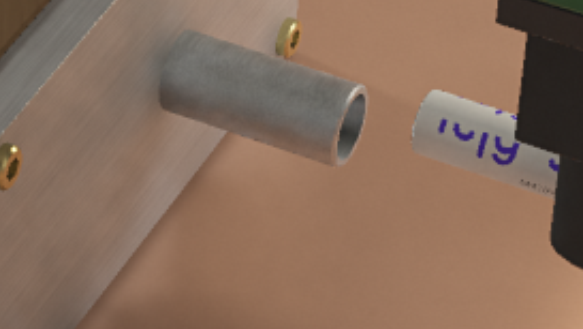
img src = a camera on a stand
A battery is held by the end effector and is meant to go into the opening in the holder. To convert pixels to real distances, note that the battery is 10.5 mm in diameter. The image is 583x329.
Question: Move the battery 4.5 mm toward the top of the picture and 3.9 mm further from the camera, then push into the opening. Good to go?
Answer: No. That move goes the wrong way. Shift the battery 4.5 mm toward the bottom of the picture and 3.9 mm further from the camera. Then guide it straight in.
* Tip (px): (423, 120)
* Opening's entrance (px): (351, 127)
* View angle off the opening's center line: 74°
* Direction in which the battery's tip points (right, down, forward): [-0.83, -0.26, 0.49]
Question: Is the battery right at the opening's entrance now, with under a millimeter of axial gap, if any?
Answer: No
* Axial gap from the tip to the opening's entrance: 11.7 mm
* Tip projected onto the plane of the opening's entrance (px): (353, 97)
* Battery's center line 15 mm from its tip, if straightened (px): (515, 150)
